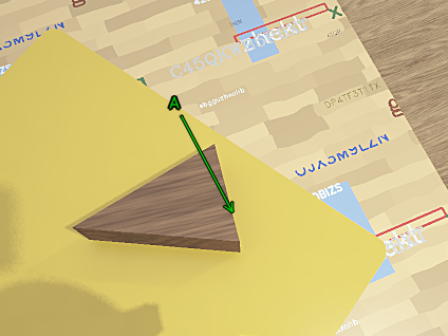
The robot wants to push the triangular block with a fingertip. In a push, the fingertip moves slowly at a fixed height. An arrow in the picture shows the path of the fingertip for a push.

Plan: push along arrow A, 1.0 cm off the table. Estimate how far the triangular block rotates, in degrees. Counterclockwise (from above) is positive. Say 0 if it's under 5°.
-61
